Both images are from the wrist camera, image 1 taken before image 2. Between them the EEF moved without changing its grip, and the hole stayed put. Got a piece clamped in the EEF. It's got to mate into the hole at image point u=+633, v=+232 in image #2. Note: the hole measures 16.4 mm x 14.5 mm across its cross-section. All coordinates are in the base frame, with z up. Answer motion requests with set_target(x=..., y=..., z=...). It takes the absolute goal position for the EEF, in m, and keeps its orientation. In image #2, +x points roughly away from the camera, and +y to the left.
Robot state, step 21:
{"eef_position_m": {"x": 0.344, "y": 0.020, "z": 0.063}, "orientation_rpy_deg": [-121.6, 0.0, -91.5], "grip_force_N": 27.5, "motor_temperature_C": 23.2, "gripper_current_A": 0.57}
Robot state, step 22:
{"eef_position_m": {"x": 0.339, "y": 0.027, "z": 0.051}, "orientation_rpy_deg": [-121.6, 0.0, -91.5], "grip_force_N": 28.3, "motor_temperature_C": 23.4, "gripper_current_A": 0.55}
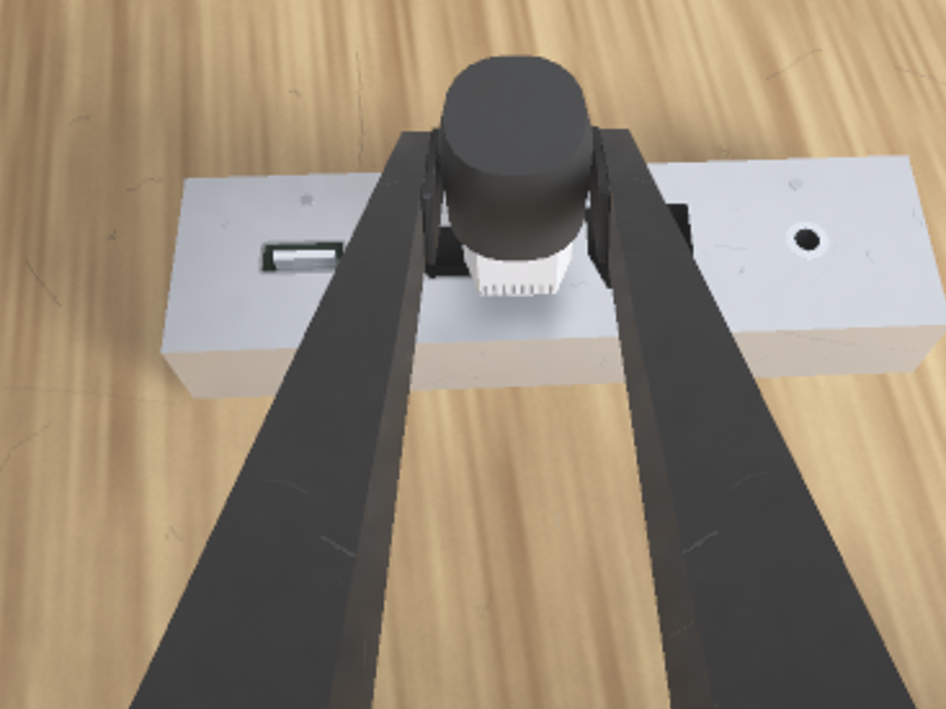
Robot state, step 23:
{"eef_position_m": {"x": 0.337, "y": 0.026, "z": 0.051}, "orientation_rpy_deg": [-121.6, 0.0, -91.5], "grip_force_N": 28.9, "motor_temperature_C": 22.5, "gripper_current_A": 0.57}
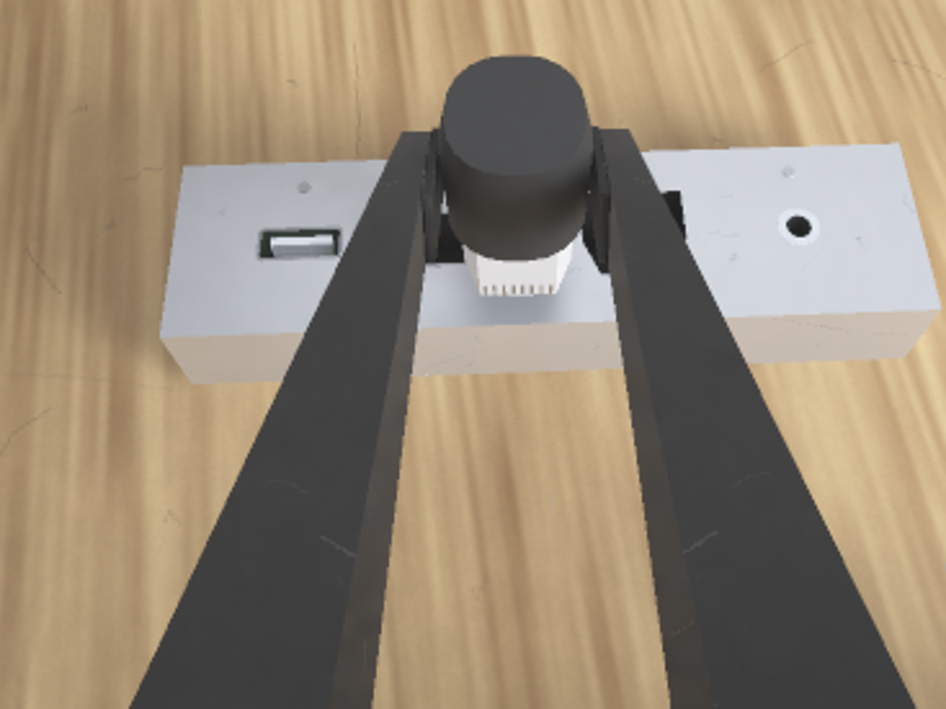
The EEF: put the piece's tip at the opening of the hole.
set_target(x=0.343, y=0.008, z=0.044)
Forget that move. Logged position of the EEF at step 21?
{"x": 0.344, "y": 0.020, "z": 0.063}
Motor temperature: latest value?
22.5 C
